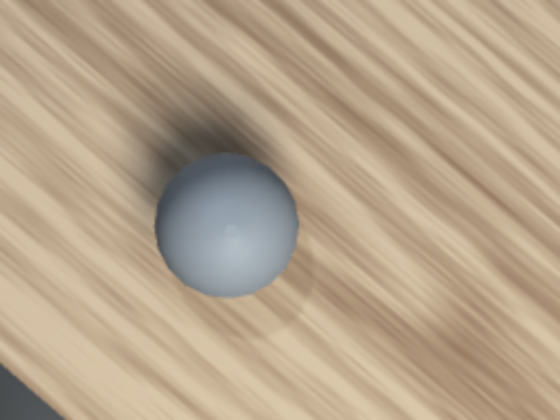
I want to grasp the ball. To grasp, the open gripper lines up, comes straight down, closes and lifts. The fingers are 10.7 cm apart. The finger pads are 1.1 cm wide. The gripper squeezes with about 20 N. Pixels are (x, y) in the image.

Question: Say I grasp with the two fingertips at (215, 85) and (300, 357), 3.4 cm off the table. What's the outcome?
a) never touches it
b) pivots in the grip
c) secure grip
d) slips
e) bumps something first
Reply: c
